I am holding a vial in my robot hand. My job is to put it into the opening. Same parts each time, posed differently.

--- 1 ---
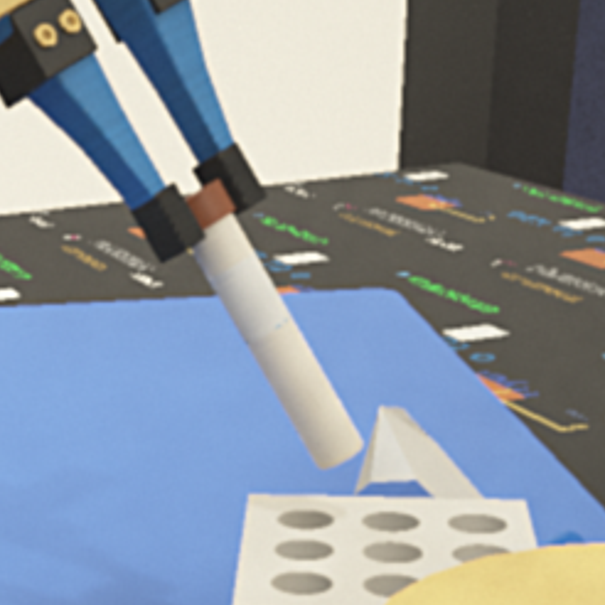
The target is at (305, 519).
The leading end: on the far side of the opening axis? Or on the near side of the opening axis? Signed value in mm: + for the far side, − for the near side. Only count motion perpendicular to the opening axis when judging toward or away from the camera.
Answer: -2.8
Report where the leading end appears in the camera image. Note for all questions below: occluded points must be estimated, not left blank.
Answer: (341, 457)
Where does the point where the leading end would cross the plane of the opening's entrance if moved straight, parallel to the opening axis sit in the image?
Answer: (338, 524)
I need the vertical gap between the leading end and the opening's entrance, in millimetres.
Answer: 17.7 mm

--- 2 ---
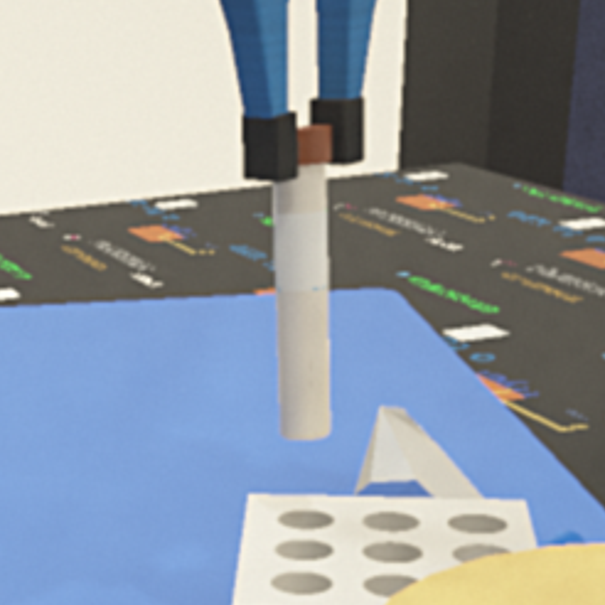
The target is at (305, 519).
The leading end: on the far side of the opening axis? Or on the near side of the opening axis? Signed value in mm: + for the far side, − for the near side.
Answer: 1.2
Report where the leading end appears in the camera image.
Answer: (304, 435)
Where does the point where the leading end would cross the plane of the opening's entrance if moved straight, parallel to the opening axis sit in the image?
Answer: (301, 517)
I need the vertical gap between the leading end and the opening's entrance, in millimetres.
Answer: 22.0 mm

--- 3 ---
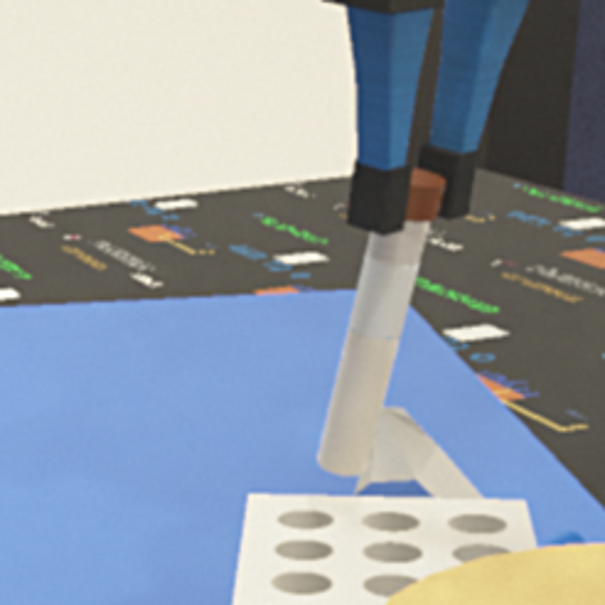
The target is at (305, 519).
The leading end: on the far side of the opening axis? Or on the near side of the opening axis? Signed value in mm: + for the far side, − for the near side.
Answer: 4.9
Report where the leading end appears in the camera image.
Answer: (341, 466)
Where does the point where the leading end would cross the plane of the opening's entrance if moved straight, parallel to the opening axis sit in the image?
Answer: (338, 513)
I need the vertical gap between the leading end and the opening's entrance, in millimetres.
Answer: 12.8 mm

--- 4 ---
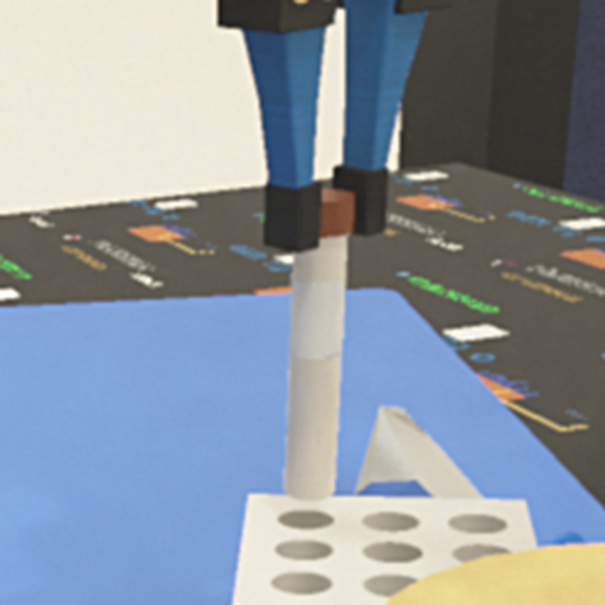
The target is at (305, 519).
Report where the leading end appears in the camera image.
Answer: (308, 493)
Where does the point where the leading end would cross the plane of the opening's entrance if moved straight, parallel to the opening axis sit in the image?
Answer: (308, 519)
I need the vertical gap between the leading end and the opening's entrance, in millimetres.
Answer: 7.1 mm

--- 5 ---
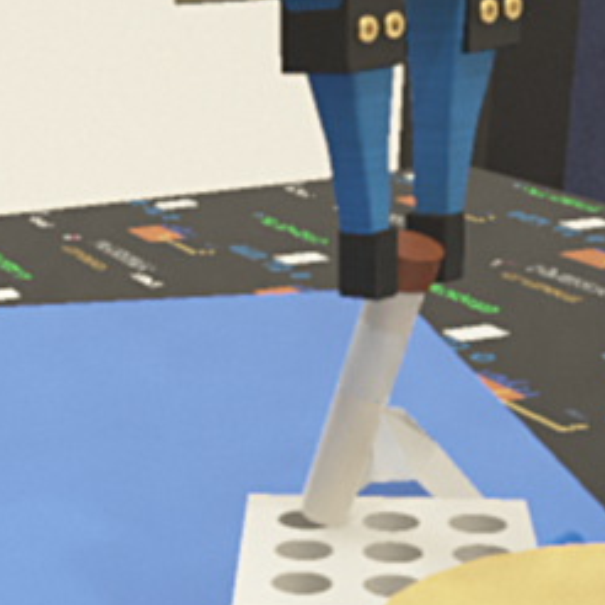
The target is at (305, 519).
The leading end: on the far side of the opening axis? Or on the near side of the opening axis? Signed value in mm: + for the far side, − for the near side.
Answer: -1.1
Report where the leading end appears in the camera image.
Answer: (323, 512)
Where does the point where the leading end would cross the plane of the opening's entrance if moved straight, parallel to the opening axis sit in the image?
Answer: (323, 521)
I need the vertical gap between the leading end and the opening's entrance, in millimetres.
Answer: 2.4 mm

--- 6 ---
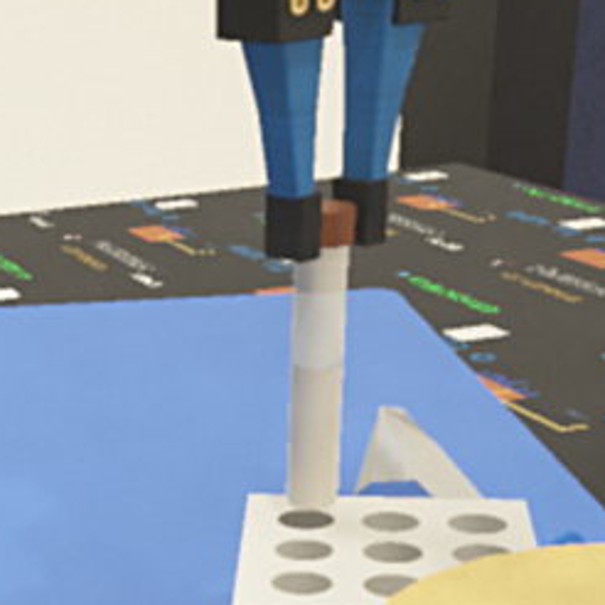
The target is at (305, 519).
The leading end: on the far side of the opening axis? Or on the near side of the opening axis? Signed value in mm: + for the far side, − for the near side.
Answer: 1.2
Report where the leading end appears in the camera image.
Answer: (311, 502)
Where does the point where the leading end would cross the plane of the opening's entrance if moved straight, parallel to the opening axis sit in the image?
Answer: (311, 518)
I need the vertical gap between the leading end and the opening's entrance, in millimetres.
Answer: 4.3 mm

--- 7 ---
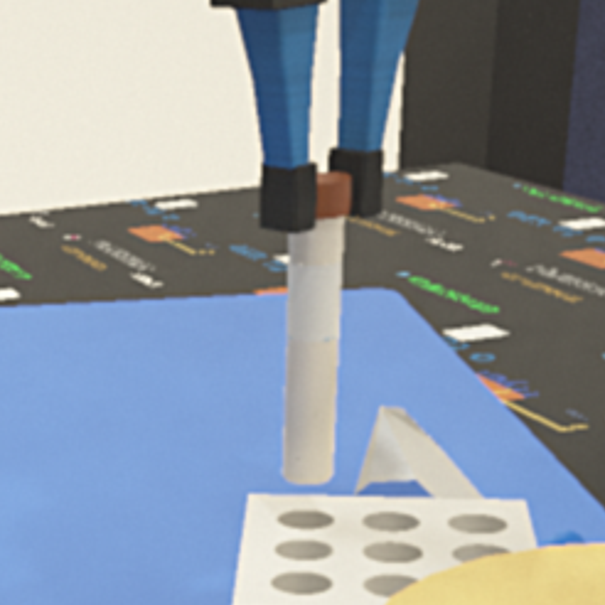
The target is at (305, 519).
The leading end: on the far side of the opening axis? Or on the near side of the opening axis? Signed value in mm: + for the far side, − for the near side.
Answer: 0.0
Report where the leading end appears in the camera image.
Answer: (307, 477)
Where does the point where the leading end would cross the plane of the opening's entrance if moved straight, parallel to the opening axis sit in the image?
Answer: (305, 519)
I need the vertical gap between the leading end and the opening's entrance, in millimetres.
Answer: 11.3 mm

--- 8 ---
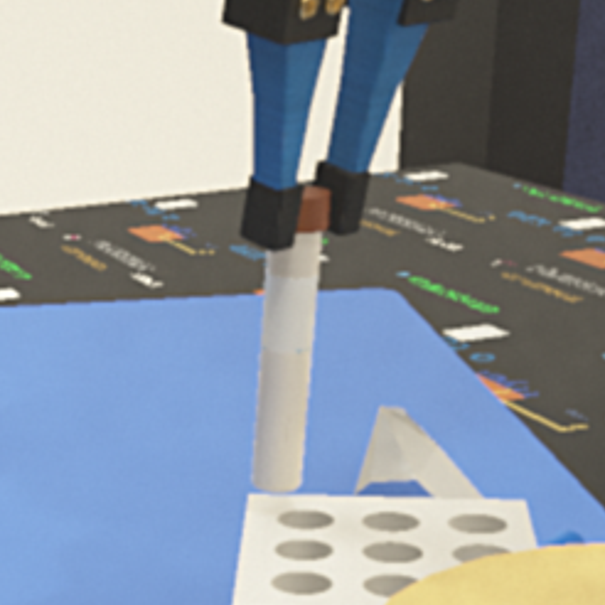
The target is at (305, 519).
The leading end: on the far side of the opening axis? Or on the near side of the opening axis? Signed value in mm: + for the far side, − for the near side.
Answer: 5.3
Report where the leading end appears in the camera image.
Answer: (275, 485)
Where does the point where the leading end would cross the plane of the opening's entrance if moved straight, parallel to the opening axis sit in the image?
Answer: (274, 511)
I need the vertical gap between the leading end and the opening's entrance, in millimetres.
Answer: 7.2 mm
